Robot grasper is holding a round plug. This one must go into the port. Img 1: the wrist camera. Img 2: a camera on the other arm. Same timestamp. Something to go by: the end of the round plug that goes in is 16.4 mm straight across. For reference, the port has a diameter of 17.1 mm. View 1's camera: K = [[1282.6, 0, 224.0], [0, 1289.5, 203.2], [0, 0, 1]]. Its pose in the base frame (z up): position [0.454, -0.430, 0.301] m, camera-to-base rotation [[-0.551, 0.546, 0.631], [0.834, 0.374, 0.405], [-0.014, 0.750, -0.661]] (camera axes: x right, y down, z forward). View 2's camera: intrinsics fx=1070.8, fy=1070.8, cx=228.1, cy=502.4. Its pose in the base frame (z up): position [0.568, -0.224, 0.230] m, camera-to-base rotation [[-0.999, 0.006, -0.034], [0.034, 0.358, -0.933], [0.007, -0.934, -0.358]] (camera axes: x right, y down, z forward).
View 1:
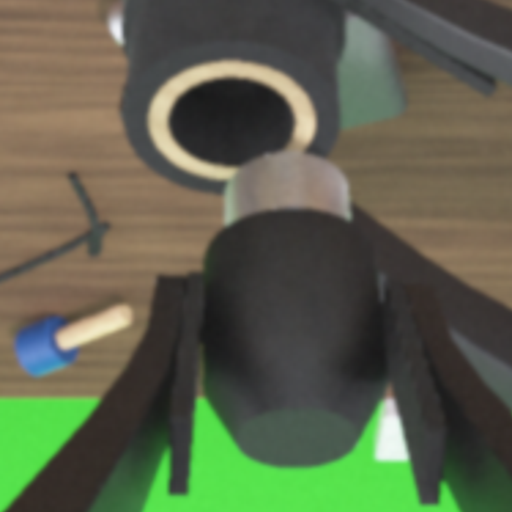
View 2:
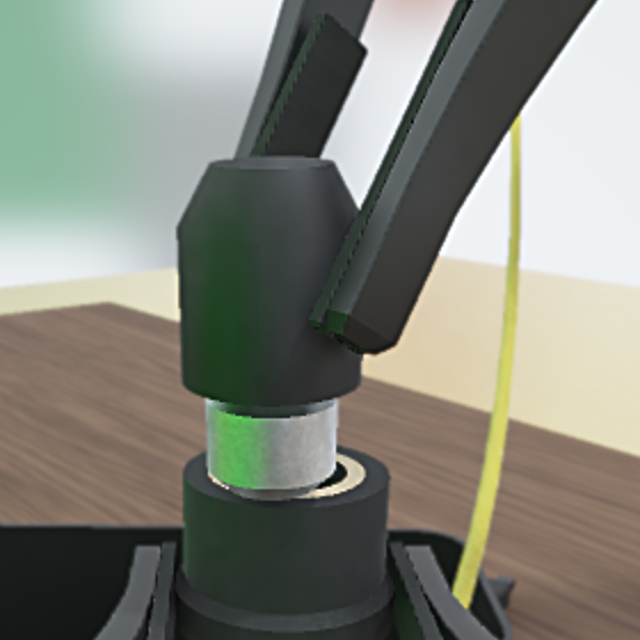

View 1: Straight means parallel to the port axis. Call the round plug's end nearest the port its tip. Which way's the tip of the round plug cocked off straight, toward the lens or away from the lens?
Toward
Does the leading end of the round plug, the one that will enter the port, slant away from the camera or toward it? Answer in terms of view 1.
toward
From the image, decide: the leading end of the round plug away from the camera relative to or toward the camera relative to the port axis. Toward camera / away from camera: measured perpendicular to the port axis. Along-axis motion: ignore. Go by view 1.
away
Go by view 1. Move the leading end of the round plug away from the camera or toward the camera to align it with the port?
toward
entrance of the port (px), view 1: (231, 123)
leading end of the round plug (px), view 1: (286, 179)
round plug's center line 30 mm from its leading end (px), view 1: (294, 368)
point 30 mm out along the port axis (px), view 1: (228, 307)
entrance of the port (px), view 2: (286, 470)
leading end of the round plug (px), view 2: (271, 483)
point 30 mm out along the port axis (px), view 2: (290, 252)
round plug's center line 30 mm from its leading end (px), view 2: (271, 248)
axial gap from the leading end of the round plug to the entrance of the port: 2.1 mm
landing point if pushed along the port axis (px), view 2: (271, 498)
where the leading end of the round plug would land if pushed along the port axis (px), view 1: (286, 167)
